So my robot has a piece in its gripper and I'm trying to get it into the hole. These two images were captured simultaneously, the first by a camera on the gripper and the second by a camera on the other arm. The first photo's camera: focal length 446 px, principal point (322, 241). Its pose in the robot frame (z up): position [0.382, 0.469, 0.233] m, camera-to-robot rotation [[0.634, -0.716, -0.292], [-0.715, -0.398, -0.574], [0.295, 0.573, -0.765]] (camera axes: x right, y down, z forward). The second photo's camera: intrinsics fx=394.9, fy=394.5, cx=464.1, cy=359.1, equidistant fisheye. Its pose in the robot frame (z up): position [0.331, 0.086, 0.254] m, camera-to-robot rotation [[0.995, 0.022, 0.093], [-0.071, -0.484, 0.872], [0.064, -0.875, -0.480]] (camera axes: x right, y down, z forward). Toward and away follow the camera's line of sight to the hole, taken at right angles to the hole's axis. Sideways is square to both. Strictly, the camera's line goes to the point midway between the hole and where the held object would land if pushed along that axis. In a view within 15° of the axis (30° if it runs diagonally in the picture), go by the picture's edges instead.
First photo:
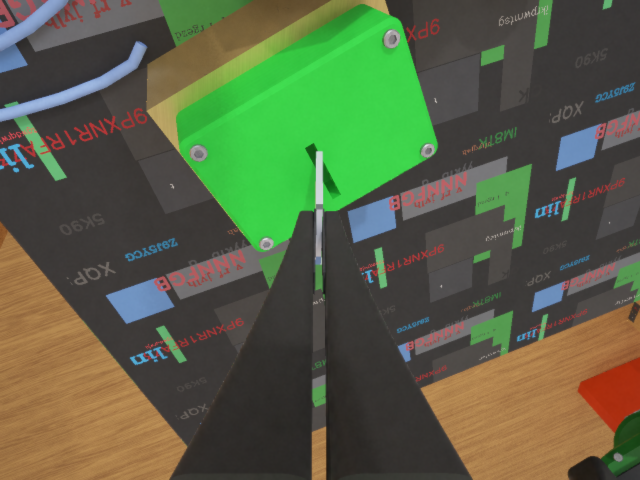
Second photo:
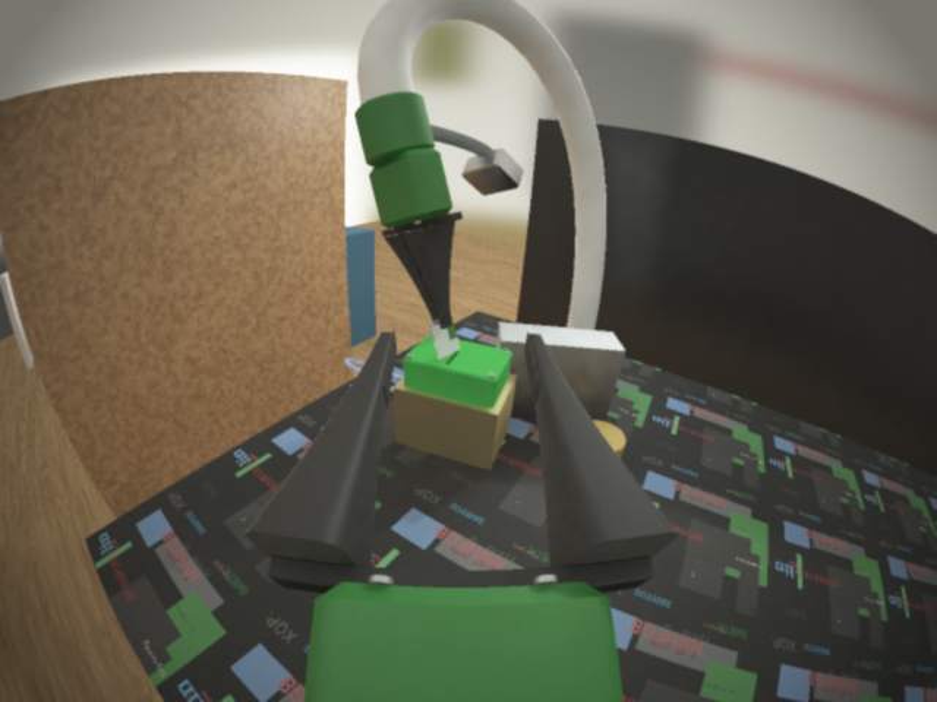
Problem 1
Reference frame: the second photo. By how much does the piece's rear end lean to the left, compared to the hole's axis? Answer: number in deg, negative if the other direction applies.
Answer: 16

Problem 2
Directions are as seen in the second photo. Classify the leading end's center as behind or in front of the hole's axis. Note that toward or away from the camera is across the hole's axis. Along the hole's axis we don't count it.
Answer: Behind

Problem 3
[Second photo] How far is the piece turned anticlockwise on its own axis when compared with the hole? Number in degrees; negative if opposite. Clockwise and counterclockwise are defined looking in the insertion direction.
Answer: -25

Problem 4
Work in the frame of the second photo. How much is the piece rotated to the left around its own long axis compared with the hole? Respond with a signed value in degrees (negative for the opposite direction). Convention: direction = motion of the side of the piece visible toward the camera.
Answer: 25

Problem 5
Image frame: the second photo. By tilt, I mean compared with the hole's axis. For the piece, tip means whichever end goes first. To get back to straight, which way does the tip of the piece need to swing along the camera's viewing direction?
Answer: Away from the camera

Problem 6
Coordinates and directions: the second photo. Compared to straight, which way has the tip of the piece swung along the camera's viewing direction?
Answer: Toward the camera

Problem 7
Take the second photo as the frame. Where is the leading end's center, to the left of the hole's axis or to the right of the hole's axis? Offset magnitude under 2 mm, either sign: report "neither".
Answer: Left

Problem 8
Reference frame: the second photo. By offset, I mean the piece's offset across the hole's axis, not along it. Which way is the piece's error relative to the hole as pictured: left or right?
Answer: Left
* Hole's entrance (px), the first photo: (323, 172)
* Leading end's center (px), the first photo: (318, 179)
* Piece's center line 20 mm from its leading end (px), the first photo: (318, 214)
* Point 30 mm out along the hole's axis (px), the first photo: (351, 214)
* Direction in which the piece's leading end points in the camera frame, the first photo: [-0.01, -0.69, 0.73]
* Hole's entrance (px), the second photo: (452, 357)
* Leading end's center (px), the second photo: (449, 354)
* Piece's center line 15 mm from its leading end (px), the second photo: (445, 338)
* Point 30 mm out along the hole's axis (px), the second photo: (454, 325)
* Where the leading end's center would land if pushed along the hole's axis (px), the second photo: (449, 356)
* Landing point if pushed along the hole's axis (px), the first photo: (316, 176)

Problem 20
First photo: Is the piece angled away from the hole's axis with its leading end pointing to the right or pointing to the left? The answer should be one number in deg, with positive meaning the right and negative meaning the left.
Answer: 18

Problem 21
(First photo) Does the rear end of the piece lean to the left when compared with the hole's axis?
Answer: Yes
